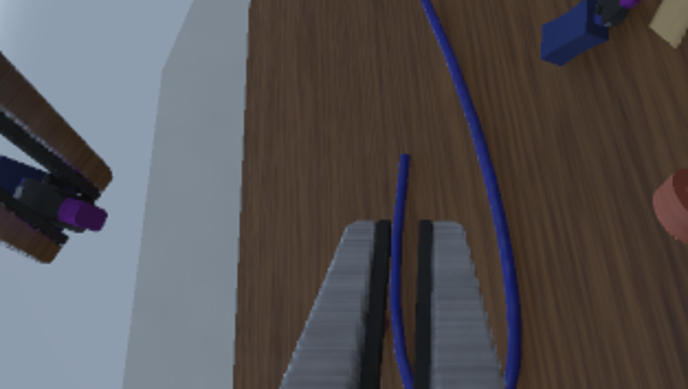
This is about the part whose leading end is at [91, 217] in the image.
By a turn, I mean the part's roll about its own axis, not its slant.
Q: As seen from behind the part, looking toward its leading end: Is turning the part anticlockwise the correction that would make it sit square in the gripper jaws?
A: yes
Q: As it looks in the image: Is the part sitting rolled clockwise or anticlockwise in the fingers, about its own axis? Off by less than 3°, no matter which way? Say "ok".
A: anticlockwise
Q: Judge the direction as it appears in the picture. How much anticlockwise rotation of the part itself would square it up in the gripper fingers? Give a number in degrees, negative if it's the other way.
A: -16
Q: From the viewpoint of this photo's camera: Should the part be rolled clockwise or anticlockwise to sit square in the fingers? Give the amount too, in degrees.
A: 16° clockwise
